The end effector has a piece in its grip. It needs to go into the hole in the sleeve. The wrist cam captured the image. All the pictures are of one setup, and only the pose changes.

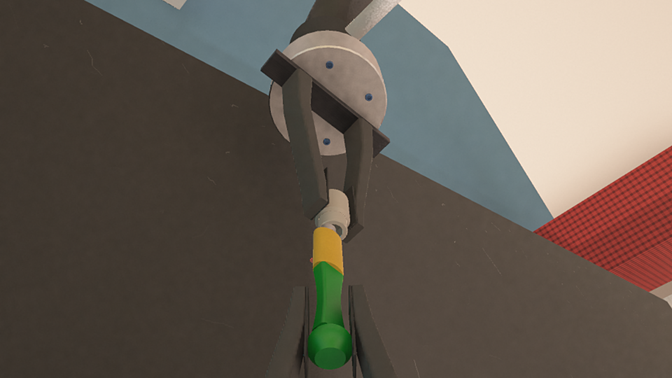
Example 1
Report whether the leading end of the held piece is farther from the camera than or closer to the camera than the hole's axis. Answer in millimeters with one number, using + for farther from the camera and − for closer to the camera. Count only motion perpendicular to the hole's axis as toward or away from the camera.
-6
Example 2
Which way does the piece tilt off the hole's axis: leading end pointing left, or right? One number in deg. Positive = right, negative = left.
0
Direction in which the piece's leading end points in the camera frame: [-0.03, -0.49, 0.87]

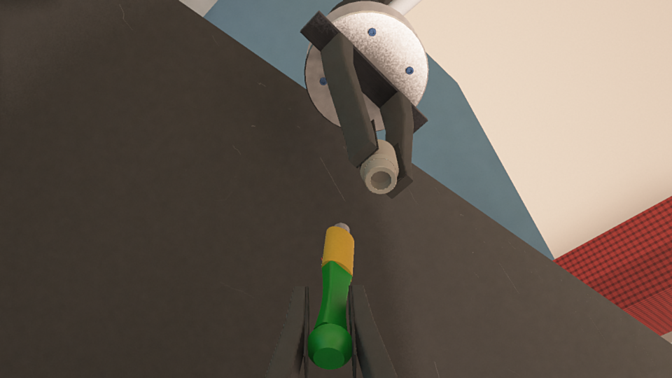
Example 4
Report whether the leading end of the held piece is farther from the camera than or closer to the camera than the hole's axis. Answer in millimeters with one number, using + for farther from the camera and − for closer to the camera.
22
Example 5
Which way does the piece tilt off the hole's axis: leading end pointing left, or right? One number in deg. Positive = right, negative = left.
3
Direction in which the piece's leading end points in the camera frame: [0.06, -0.50, 0.87]

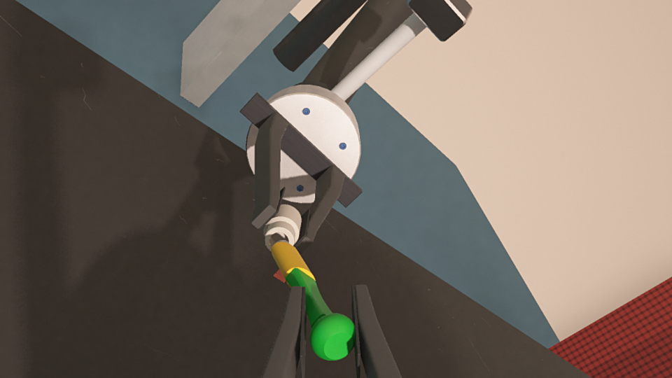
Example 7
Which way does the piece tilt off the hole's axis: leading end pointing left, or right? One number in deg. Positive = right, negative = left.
-20
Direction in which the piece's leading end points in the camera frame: [-0.35, -0.33, 0.88]

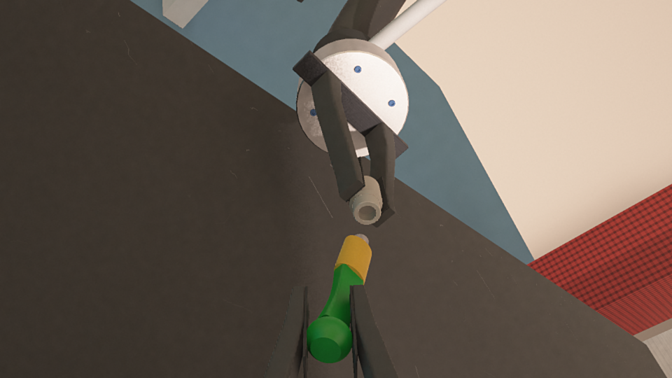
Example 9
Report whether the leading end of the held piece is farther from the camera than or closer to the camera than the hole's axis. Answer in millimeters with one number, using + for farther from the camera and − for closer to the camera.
-1
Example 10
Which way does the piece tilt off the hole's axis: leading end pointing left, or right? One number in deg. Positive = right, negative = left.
12
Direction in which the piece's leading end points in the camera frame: [0.19, -0.38, 0.90]

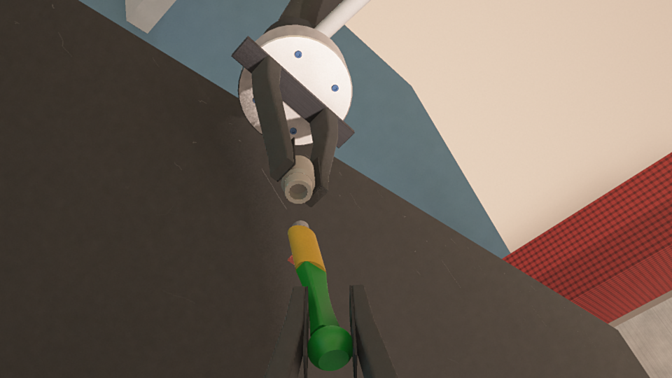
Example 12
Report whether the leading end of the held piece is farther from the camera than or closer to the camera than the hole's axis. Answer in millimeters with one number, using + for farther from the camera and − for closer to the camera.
3
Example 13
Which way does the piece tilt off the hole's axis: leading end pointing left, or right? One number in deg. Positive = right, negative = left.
-7
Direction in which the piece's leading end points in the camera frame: [-0.21, -0.52, 0.82]

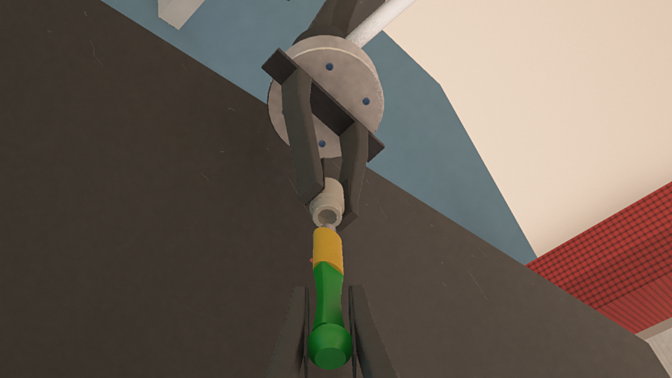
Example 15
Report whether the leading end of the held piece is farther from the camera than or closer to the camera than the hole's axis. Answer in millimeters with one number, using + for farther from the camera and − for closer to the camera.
0
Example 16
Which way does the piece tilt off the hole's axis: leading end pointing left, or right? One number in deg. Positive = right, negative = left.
0
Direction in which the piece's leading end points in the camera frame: [-0.03, -0.49, 0.87]

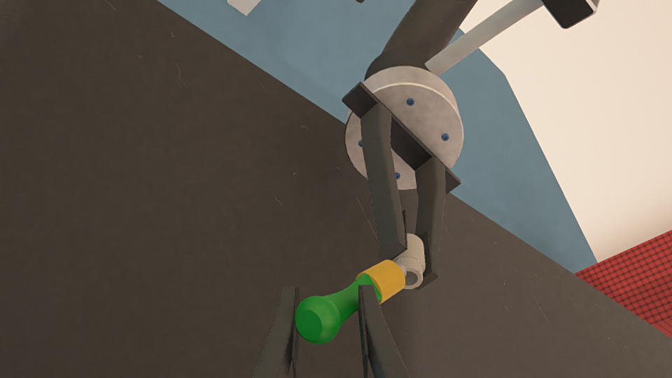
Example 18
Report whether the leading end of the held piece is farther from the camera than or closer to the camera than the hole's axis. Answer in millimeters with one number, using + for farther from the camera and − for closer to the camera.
-8
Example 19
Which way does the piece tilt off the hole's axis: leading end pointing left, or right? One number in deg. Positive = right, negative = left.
23
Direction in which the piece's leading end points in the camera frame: [0.49, -0.10, 0.87]
